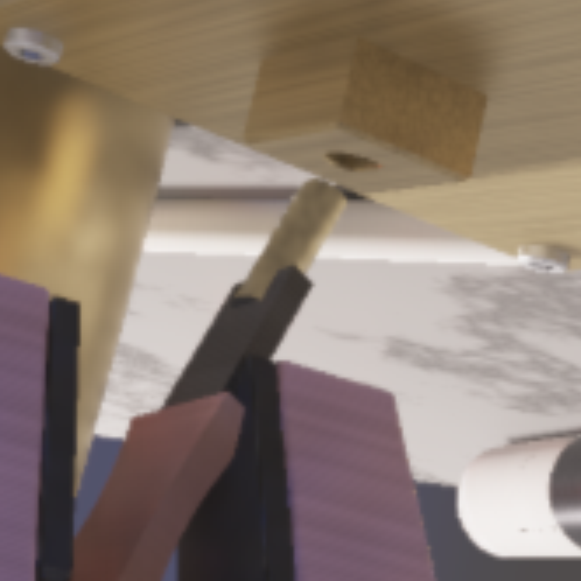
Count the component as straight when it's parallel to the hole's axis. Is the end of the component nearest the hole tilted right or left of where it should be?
right
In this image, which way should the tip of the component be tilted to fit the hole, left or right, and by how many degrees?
Left, 13 degrees
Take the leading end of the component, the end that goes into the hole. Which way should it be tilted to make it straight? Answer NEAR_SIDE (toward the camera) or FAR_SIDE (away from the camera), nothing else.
NEAR_SIDE
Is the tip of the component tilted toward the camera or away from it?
away
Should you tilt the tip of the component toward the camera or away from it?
toward
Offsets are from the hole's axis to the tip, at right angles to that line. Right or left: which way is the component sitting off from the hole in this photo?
left
